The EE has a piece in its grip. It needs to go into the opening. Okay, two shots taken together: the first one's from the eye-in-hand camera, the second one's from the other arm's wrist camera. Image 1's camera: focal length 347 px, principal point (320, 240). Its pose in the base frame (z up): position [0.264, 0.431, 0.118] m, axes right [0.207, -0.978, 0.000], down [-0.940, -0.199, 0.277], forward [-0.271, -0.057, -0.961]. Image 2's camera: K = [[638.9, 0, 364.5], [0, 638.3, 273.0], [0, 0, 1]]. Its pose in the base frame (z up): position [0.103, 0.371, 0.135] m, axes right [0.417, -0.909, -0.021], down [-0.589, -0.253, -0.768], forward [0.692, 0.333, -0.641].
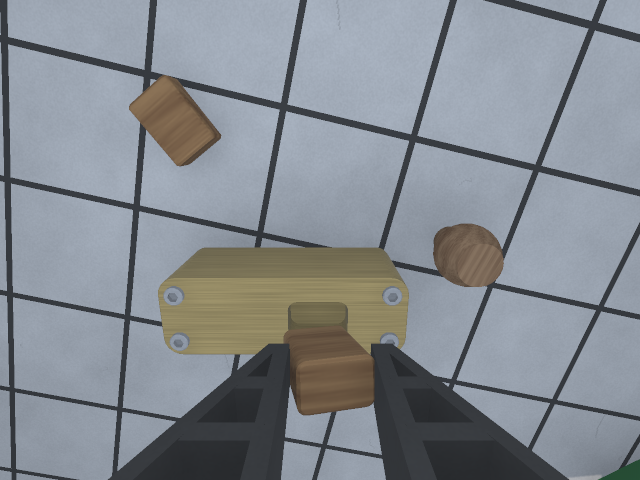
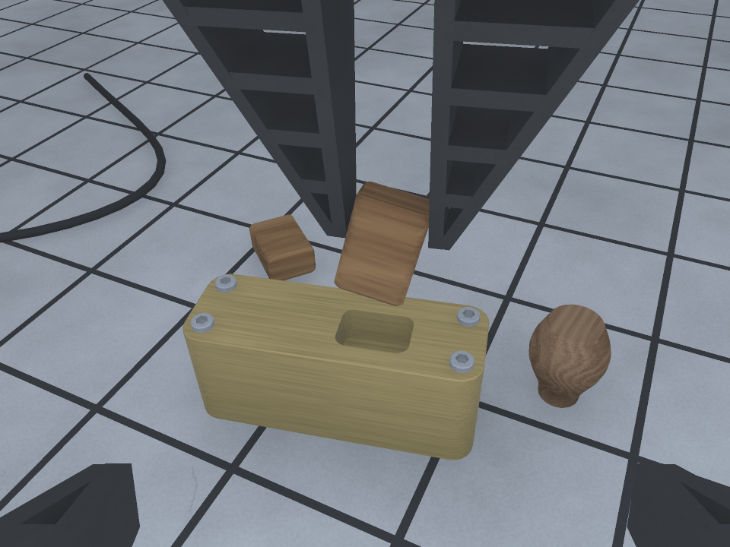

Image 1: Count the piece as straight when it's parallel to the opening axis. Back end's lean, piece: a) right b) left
a

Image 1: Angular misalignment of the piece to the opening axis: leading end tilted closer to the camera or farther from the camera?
farther

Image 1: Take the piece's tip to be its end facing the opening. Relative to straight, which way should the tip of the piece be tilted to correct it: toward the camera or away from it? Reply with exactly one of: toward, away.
toward

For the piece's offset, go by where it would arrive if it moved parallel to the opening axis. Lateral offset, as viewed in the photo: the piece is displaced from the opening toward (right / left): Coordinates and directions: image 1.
Left
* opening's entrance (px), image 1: (317, 321)
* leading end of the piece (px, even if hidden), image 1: (314, 347)
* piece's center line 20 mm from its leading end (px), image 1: (332, 377)
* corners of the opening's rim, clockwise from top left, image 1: (287, 302), (348, 302), (347, 339), (288, 339)
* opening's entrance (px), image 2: (374, 330)
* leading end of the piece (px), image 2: (370, 287)
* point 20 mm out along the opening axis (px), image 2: (373, 270)
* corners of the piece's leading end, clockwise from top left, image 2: (344, 268), (404, 287), (398, 307), (335, 286)
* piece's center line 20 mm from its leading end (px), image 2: (392, 214)
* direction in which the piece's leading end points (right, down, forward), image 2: [-0.24, 0.85, 0.47]
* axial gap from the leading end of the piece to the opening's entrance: 14.6 mm
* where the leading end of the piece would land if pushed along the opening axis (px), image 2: (371, 329)
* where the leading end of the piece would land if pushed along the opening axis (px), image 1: (315, 321)

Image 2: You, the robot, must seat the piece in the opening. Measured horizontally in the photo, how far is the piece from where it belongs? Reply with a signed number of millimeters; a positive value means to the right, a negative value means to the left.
-0.8 mm

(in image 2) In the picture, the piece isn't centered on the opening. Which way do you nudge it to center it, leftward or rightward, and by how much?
Rightward, 0.8 mm
